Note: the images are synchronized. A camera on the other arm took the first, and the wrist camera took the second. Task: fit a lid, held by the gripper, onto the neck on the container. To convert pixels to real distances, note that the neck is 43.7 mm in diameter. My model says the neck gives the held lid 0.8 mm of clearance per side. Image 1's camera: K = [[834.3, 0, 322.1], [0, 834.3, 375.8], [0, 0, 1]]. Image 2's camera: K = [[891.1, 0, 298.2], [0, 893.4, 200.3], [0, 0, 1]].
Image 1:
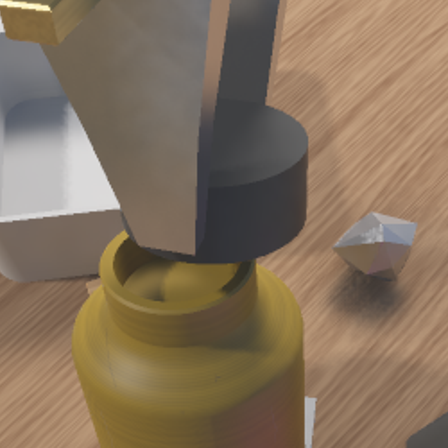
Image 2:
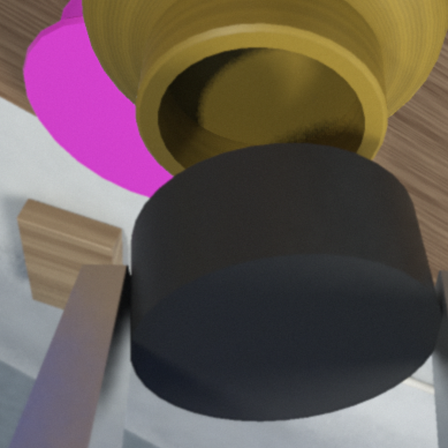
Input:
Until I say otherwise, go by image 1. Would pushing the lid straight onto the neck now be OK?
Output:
No. Swing the lid's tail end 2° to the left and 6° nearer to the camera, pivoting on its leading end. Move the lid 11.8 mm to the left and 2.2 mm further from the camera. Then slide it straight on.
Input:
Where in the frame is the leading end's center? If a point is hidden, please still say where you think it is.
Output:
(215, 213)
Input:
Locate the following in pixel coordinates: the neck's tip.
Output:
(177, 258)
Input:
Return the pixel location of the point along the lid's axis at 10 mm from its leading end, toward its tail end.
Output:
(213, 179)
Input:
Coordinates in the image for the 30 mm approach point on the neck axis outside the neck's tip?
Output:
(163, 167)
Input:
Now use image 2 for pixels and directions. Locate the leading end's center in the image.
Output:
(275, 241)
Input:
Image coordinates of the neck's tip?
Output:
(261, 127)
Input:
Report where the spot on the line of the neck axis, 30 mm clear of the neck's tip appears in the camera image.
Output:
(255, 269)
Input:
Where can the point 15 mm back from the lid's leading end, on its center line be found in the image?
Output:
(284, 314)
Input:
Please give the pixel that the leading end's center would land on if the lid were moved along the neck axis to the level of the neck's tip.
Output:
(277, 172)
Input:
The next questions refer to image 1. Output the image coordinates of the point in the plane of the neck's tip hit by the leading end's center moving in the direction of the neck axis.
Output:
(220, 258)
